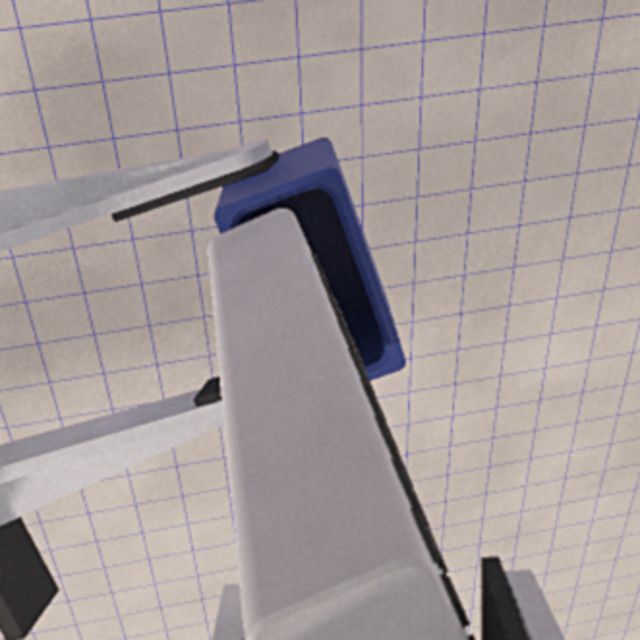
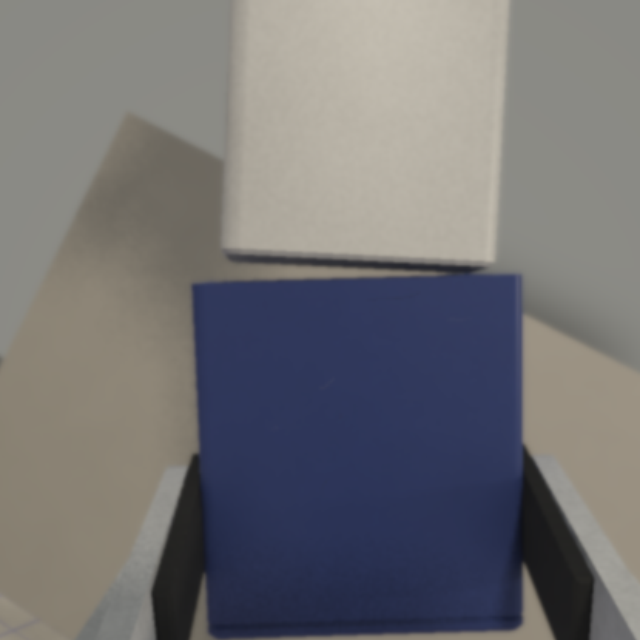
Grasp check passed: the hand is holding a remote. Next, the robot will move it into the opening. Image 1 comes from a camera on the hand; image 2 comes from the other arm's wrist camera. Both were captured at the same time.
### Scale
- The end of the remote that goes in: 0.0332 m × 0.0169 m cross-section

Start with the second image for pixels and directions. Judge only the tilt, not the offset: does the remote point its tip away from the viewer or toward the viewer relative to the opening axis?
toward
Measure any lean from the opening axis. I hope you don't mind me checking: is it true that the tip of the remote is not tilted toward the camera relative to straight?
No
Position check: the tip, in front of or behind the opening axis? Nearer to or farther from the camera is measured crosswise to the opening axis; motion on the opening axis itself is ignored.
in front
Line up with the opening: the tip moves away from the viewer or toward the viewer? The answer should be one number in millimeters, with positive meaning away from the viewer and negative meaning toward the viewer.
5.7
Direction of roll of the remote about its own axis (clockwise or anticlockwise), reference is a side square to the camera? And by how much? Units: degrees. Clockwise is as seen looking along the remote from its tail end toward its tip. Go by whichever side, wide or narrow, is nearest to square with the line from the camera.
anticlockwise, 5°
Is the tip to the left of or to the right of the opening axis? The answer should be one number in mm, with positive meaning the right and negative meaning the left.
0.1
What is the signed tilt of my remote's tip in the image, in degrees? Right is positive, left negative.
-4°
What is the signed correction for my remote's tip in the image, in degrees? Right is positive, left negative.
4°
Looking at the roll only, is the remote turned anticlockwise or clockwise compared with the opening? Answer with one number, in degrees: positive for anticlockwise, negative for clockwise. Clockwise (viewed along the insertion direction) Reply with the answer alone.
3
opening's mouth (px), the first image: (313, 291)
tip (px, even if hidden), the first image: (283, 304)
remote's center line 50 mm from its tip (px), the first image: (311, 404)
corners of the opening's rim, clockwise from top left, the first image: (230, 219), (327, 183), (391, 359), (299, 392)
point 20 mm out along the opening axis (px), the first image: (315, 319)
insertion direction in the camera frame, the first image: [-0.08, -0.39, 0.92]
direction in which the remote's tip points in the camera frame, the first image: [-0.16, -0.43, 0.89]
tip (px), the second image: (354, 264)
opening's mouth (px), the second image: (354, 278)
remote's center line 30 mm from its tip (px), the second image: (365, 22)
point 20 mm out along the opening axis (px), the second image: (350, 123)
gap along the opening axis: 1.8 mm
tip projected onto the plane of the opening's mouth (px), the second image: (354, 278)
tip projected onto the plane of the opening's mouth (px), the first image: (283, 301)
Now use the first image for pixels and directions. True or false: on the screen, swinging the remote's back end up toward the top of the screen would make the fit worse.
False
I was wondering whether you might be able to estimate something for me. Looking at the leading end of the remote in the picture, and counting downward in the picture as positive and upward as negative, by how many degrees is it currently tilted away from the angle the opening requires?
-3°
